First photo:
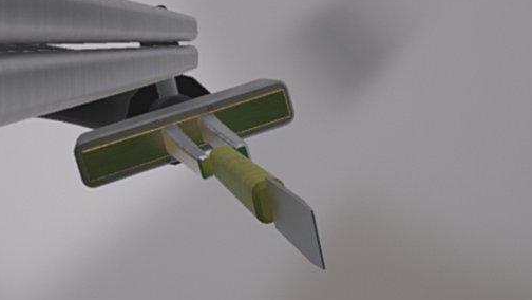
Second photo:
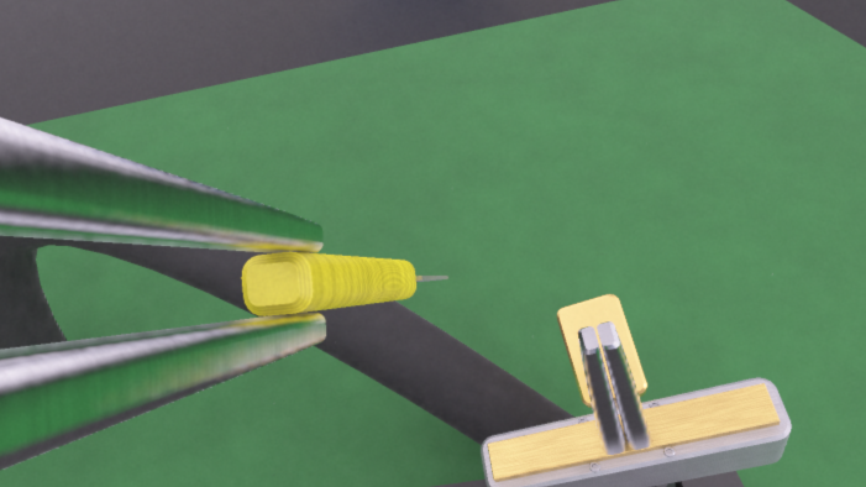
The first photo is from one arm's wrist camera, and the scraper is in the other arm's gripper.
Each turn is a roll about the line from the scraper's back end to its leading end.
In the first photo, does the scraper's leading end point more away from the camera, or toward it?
Toward
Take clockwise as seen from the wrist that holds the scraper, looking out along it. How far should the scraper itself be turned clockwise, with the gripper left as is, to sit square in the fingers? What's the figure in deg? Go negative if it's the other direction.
4
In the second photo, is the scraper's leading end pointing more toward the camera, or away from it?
Away
